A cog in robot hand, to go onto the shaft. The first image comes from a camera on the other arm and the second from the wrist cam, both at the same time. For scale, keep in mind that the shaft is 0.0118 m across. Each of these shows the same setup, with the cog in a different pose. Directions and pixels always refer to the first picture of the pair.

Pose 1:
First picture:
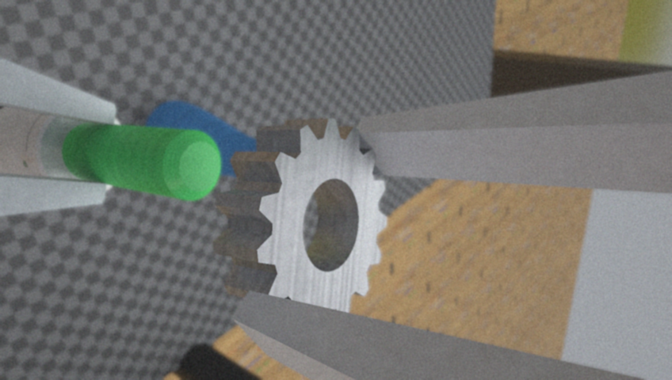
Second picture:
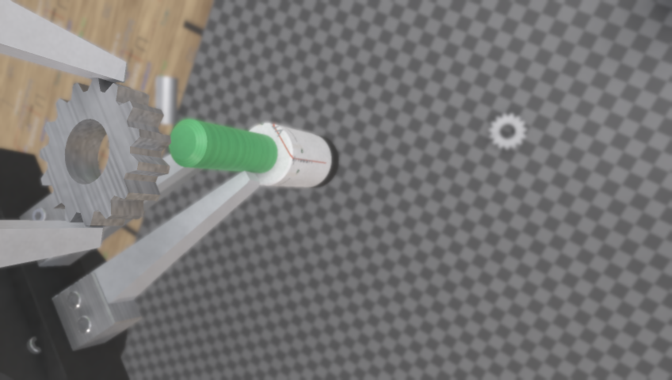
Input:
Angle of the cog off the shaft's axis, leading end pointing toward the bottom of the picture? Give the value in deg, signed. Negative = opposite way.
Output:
3.4
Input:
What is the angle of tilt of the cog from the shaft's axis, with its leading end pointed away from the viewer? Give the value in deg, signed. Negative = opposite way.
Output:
0.6
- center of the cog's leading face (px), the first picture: [290, 220]
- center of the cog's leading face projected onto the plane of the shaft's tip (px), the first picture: [193, 201]
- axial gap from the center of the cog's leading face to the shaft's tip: 20.9 mm

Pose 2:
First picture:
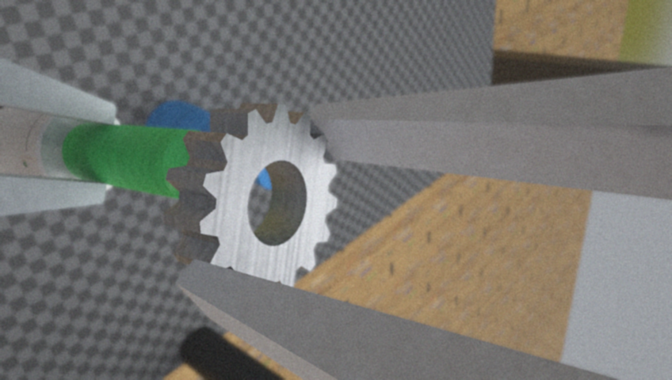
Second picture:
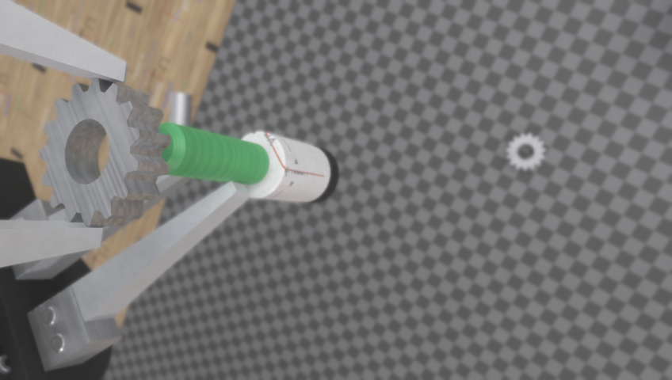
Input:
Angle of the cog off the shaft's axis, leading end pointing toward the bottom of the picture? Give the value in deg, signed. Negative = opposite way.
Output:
0.0
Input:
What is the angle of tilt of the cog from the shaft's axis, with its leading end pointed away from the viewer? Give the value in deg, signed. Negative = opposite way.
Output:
0.0
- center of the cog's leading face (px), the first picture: [242, 197]
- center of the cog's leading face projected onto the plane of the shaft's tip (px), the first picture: [193, 188]
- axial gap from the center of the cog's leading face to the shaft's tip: 11.5 mm

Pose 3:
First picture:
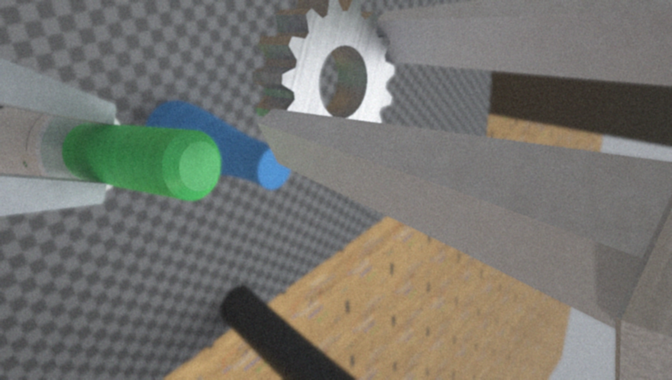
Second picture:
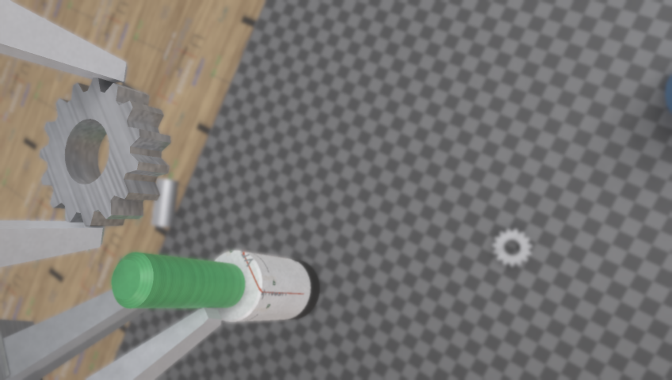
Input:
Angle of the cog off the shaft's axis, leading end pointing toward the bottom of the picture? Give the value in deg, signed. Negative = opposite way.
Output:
-5.2
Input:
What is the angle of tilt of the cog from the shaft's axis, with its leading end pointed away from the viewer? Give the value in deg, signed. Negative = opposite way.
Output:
6.4
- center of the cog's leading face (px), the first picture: [314, 79]
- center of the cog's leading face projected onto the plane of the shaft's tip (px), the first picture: [279, 80]
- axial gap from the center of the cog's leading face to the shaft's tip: 8.3 mm
